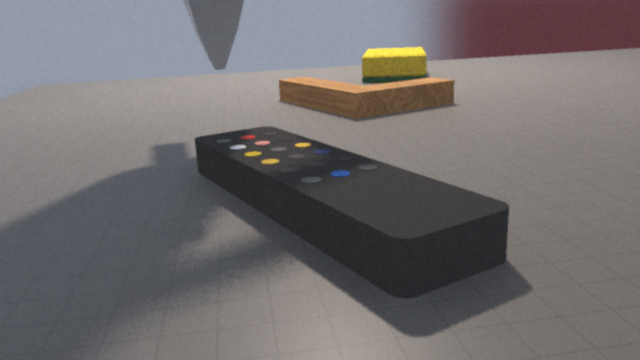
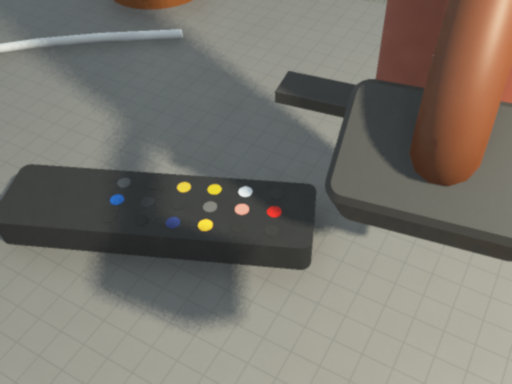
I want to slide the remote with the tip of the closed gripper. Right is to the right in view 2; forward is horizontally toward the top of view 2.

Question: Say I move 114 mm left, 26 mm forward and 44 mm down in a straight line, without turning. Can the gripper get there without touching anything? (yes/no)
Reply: no
